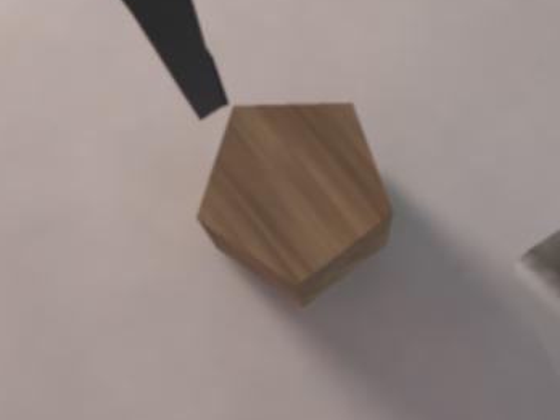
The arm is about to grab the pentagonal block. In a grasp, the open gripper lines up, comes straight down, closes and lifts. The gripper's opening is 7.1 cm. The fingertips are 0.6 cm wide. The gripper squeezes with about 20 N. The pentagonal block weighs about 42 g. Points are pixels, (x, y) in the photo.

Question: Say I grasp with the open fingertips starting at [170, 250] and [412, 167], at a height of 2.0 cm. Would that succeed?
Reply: Yes
